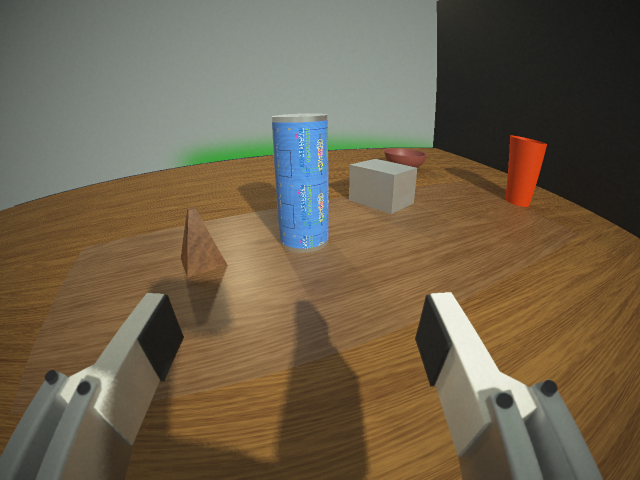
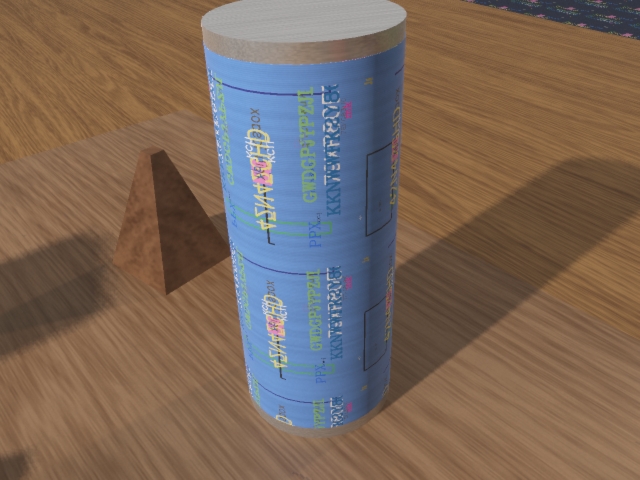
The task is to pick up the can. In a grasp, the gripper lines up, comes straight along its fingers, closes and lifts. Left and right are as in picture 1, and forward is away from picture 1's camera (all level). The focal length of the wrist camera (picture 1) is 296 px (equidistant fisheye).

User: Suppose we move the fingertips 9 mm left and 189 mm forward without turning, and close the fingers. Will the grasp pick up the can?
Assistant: No

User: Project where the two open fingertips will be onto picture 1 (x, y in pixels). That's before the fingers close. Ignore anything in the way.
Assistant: (252, 178) and (348, 175)

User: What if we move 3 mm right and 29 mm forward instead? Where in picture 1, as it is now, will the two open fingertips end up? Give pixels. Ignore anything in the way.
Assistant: (207, 274) and (409, 272)

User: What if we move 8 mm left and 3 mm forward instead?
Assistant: (160, 311) and (396, 314)

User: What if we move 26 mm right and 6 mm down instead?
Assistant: (242, 332) and (476, 323)

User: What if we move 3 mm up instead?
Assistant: (174, 310) and (421, 311)

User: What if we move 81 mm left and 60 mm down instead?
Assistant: (96, 378) and (231, 403)

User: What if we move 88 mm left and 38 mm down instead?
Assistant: (72, 351) and (207, 377)

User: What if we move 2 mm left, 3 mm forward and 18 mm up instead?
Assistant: (162, 271) and (422, 270)

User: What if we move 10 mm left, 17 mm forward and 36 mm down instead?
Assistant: (192, 346) and (375, 350)
